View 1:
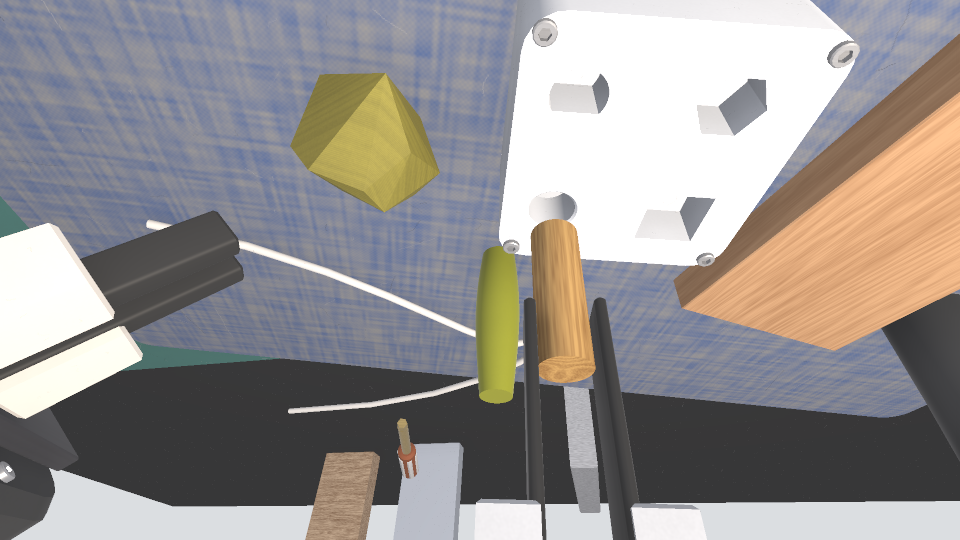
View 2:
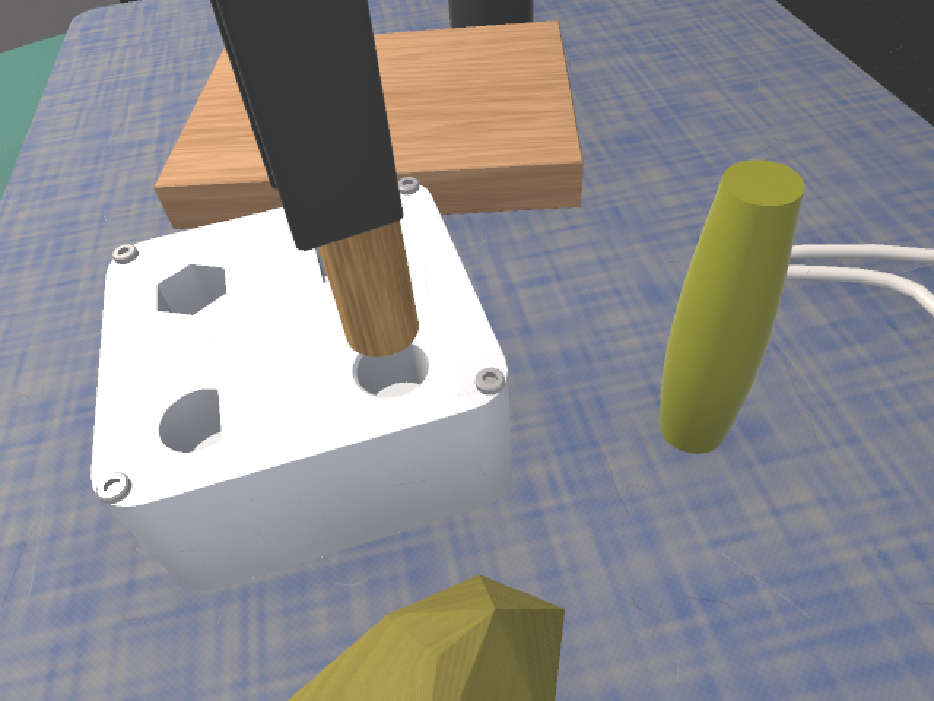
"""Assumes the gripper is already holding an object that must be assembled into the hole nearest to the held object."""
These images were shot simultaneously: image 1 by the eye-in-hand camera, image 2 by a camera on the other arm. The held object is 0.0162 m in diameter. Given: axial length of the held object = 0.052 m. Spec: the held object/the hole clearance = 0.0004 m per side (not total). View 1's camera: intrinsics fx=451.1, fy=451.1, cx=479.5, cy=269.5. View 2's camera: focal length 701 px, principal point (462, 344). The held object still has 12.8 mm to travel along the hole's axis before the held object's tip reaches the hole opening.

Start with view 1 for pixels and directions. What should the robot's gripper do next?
It's lined up and straight, so push it straight in.
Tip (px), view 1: (553, 235)
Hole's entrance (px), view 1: (551, 210)
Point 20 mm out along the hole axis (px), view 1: (555, 251)
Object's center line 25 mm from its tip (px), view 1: (558, 292)
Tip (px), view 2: (382, 328)
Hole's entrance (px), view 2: (392, 365)
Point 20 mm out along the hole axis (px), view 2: (377, 305)
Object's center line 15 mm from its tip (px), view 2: (370, 279)
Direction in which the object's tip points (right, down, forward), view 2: [0.08, 0.66, 0.75]
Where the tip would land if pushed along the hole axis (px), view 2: (391, 366)
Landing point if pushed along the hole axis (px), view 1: (551, 210)
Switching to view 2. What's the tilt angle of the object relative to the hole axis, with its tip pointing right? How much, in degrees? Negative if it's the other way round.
0
